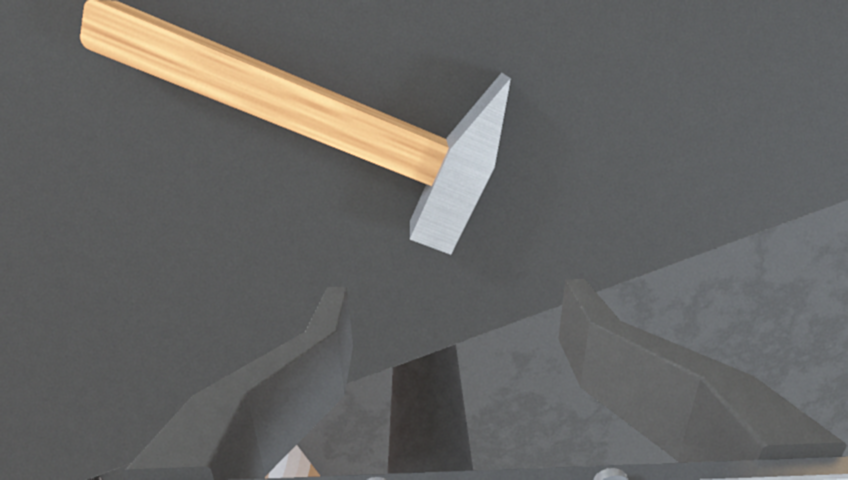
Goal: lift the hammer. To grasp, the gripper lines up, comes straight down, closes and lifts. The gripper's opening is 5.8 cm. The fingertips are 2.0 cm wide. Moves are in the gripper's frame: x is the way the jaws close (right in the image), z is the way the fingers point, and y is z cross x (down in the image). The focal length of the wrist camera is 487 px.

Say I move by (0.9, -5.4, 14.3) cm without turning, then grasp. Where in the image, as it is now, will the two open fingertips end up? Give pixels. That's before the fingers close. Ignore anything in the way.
(392, 60) and (509, 56)

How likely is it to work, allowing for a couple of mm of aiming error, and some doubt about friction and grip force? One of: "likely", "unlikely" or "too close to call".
too close to call

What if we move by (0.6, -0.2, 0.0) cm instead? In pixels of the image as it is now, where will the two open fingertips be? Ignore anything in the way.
(372, 312) and (584, 305)

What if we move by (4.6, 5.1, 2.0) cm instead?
(497, 402) and (659, 396)

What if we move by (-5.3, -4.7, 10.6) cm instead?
(244, 90) and (380, 86)
